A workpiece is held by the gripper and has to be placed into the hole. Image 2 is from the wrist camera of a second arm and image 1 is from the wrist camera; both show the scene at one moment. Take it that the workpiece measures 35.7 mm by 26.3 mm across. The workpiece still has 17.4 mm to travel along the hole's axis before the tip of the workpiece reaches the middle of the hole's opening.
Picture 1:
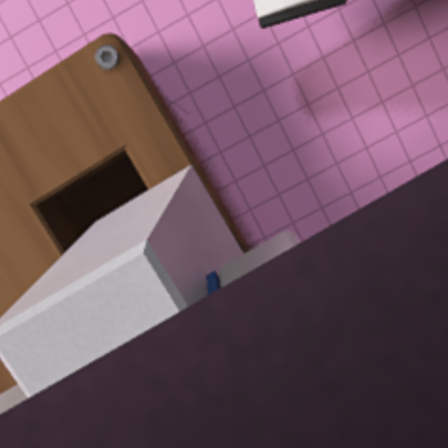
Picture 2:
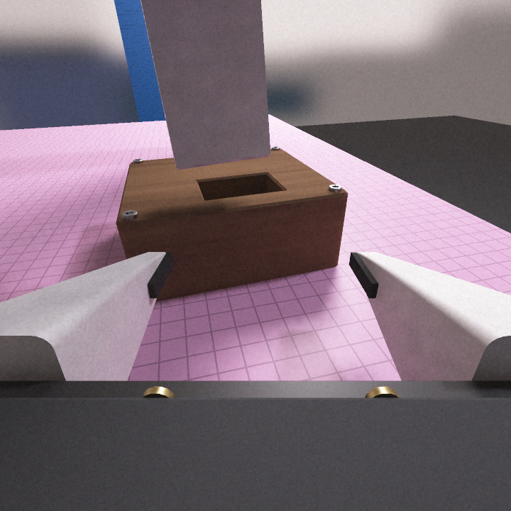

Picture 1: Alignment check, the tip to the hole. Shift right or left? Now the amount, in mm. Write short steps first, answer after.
Tip at (182, 257), hole at (117, 239)
Gap along the axis ≈ 17.4 mm
Pushed straight in, it lands at (185, 247)
Its miss has a component of 68.1 px right
Scale that way ≈ 3.82 px/mm
Offset = 68.1 / 3.82 = 17.8 mm
Answer: left, 17.8 mm

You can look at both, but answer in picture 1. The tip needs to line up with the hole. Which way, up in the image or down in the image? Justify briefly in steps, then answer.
Tip at (182, 257), hole at (117, 239)
Gap along the axis ≈ 17.4 mm
Pushed straight in, it lands at (185, 247)
Its miss has a component of 7.0 px down in the image
Scale that way ≈ 3.82 px/mm
Offset = 7.0 / 3.82 = 1.8 mm
Answer: up

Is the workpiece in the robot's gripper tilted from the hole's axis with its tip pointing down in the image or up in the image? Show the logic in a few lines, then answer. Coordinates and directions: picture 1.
Tip at (182, 257)
30 mm back along its center line: (170, 293)
If it were straight, that would be at (177, 281)
The difference has a component of 11.8 px down in the image
At about 4.91 px/mm, that's 11.8 / 4.91 = 2.4 mm
Its rear end leans asin(2.4 / 30) = 5° that way, so its tip points up in the image
Answer: up

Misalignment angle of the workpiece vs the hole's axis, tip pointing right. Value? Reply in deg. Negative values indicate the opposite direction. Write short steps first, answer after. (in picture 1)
Tip at (182, 257)
30 mm back along its center line: (170, 293)
If it were straight, that would be at (177, 281)
The difference has a component of 6.7 px left
At about 4.98 px/mm, that's 6.7 / 4.98 = 1.3 mm
Its rear end leans asin(1.3 / 30) = 2° that way, so its tip points right
Answer: 2
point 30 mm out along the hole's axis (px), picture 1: (100, 258)
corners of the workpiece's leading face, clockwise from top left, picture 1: (102, 222), (190, 170), (261, 292), (176, 339)
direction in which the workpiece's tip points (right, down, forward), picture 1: [0.08, -0.30, 0.95]
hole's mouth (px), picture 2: (238, 184)
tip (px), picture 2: (219, 157)
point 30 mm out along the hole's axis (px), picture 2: (235, 117)
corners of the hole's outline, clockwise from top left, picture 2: (197, 180), (266, 172), (284, 189), (204, 199)
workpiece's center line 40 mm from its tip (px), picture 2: (202, 38)
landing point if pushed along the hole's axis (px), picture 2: (222, 198)

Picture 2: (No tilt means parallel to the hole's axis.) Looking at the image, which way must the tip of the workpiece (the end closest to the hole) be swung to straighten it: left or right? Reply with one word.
left

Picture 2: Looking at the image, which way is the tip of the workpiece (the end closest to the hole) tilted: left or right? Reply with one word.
right
